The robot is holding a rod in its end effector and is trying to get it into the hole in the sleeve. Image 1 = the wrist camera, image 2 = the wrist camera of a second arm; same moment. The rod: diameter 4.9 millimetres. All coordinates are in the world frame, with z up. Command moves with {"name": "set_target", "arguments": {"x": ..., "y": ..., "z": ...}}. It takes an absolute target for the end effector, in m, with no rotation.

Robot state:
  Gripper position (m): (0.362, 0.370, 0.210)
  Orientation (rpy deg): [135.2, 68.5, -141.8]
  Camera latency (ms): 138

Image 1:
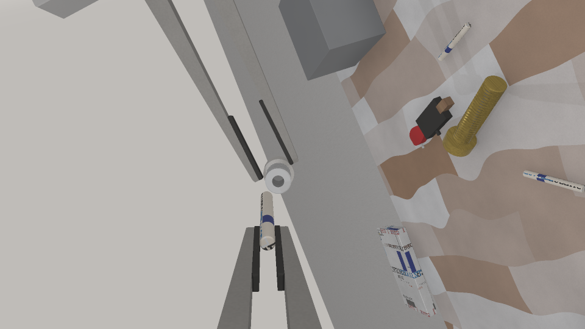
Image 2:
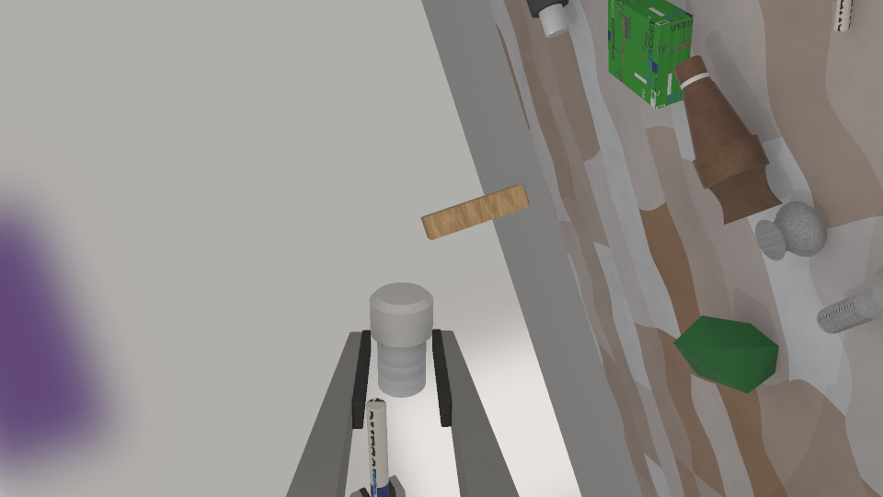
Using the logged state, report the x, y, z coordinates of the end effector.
(0.362, 0.370, 0.210)
